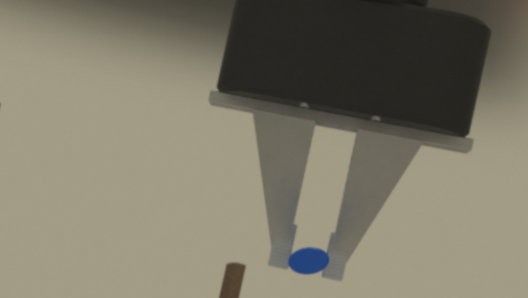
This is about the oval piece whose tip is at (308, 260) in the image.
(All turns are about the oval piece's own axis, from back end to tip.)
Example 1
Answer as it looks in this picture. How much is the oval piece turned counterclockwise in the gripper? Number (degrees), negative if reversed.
19

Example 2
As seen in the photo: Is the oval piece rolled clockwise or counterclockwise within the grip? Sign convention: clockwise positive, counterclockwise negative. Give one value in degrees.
-19
